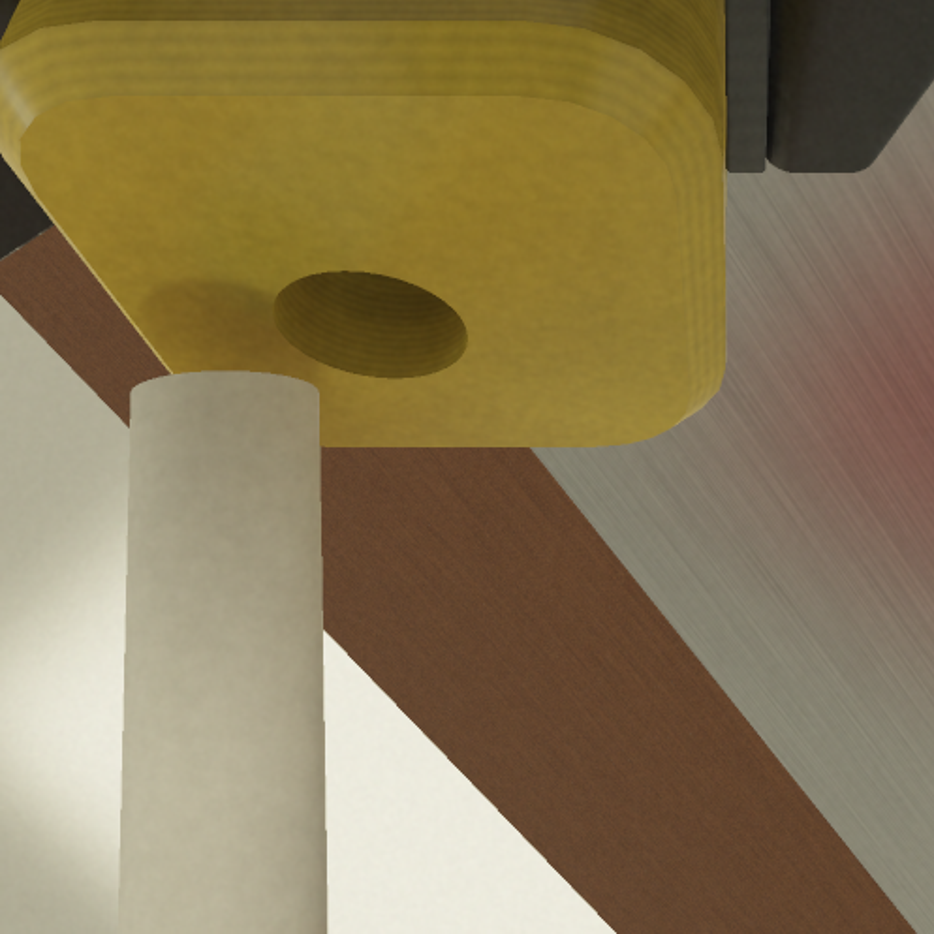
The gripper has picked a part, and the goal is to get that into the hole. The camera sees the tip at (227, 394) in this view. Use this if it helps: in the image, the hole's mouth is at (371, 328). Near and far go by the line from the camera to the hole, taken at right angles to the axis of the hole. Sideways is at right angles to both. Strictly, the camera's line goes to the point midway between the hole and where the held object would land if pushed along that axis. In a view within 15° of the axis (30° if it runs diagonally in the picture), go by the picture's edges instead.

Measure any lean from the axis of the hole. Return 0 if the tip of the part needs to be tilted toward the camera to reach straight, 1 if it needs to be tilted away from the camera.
1
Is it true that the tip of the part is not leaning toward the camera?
No
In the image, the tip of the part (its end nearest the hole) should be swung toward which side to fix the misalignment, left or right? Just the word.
right
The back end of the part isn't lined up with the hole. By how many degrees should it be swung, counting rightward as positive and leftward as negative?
-13°
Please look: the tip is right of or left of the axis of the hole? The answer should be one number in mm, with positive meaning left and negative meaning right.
5.8
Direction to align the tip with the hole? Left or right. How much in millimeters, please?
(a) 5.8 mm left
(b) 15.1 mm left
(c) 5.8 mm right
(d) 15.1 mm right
c
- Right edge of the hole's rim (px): (465, 349)
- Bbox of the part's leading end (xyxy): [131, 370, 318, 414]
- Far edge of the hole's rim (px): (357, 374)
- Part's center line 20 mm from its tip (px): (226, 834)
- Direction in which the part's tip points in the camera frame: [-0.11, -0.96, 0.25]
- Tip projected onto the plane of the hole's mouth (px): (247, 322)
